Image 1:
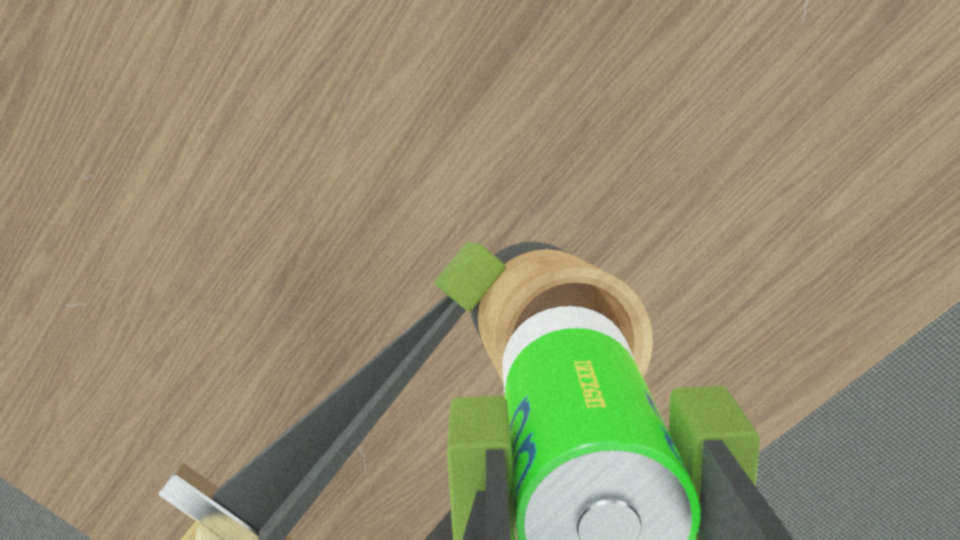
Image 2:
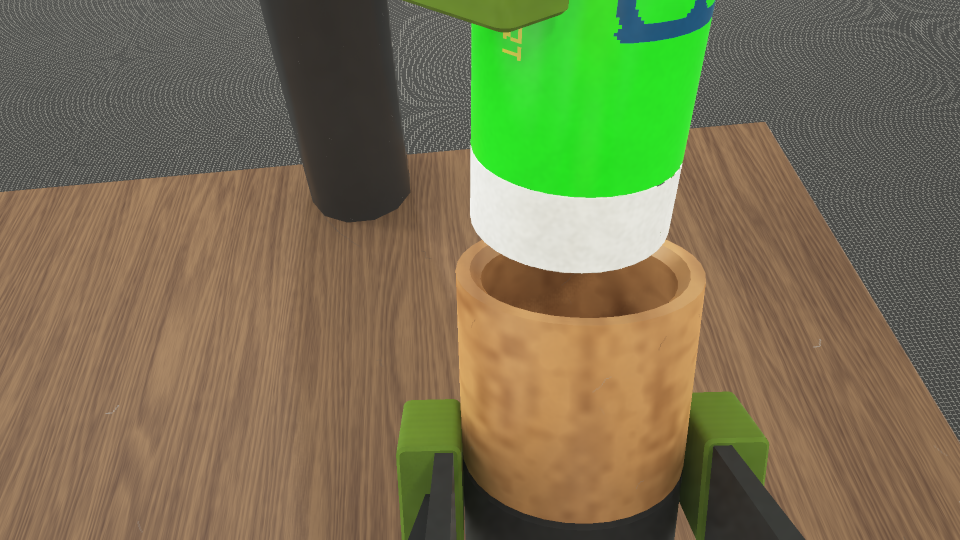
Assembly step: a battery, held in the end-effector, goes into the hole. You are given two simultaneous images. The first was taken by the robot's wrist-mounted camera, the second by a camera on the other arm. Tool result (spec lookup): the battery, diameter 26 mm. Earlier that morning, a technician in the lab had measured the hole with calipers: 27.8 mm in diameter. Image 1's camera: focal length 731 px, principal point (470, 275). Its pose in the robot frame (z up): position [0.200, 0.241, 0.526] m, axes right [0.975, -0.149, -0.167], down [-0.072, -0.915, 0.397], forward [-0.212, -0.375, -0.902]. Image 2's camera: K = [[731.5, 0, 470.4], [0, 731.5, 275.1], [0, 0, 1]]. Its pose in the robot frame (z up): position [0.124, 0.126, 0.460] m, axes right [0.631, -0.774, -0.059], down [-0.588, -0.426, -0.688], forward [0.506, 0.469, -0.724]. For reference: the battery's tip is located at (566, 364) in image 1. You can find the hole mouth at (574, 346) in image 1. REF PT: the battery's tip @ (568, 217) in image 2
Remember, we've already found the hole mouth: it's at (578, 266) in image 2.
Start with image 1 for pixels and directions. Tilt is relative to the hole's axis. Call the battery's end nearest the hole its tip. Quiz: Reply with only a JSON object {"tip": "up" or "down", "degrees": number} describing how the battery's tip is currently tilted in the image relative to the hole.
{"tip": "up", "degrees": 10}
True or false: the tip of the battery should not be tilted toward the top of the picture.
True
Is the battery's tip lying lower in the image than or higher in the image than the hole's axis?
Lower
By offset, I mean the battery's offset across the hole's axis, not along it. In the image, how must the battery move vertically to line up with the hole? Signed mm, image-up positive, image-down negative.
+1.4 mm
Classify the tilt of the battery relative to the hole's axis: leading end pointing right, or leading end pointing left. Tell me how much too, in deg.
Right, 7°
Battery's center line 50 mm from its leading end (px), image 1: (608, 523)
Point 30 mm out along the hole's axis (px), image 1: (617, 389)
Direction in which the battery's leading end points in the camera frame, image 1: [0.01, -0.33, 0.94]
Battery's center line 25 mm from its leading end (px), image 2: (587, 27)
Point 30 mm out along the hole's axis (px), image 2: (587, 47)
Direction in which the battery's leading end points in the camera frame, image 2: [-0.01, 0.80, 0.60]
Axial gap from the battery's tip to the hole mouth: 9.0 mm
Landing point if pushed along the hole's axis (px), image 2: (566, 278)
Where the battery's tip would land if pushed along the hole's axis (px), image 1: (556, 353)
